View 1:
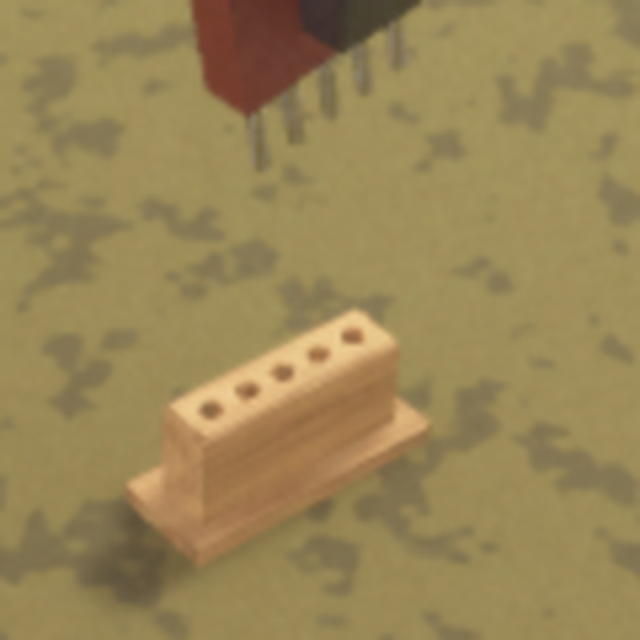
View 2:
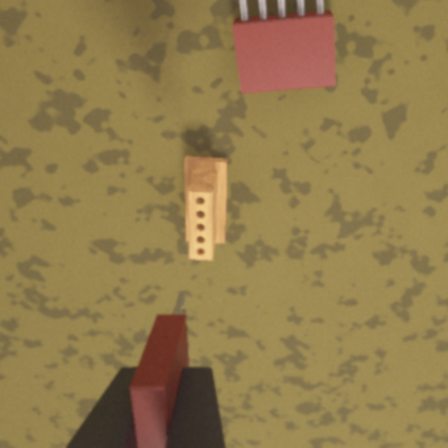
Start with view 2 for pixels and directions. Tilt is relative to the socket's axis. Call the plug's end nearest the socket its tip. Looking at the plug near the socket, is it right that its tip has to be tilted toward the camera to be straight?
Yes

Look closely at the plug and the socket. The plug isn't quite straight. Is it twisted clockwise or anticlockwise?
anticlockwise

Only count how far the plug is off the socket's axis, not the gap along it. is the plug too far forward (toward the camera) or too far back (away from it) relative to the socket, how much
too far back, 4.3 mm

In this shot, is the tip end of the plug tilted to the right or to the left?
It's tilted to the right.

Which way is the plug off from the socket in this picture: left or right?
right

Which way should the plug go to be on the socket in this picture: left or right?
left
